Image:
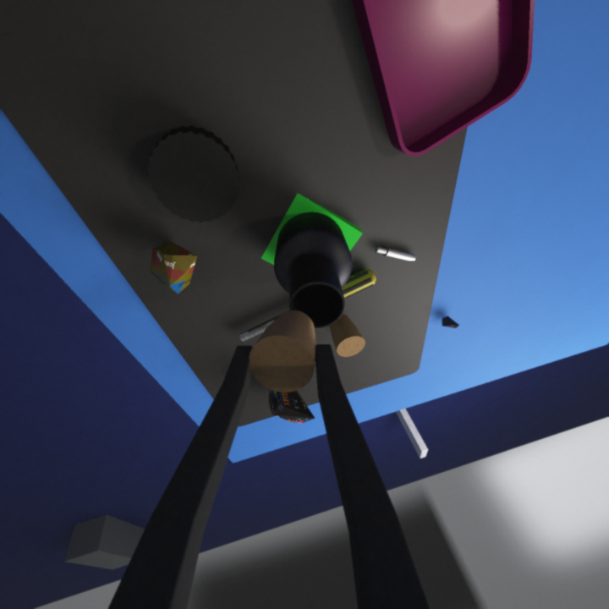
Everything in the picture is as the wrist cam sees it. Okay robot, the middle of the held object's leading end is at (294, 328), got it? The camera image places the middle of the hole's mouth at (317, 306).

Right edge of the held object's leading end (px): (314, 329)
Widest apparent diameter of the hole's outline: 51 px
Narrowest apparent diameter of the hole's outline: 42 px
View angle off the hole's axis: 34 degrees
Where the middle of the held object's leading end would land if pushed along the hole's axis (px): (294, 324)
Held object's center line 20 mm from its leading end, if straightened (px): (294, 351)
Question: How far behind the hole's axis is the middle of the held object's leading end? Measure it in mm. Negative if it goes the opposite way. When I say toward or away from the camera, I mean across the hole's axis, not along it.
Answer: +11.9
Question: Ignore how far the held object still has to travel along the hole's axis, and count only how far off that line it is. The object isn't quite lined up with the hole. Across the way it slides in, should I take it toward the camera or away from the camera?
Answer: toward
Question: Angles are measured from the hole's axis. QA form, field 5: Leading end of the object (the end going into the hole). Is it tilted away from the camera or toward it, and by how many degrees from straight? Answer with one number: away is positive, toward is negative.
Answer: 11°
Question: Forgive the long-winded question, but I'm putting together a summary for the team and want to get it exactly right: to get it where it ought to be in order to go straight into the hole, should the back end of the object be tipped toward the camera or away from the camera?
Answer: Away
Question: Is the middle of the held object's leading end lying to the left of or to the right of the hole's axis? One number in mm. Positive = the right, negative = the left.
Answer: -13.9
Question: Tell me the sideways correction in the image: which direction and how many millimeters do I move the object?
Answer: Right, 13.9 mm
